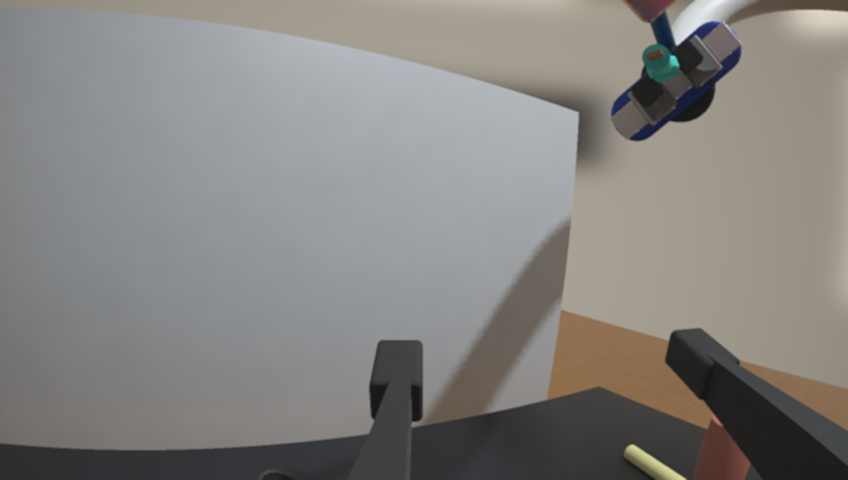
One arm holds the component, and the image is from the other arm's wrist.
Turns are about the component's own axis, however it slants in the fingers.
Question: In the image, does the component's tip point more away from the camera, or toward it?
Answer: Toward
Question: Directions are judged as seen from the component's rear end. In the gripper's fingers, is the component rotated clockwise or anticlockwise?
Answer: Anticlockwise
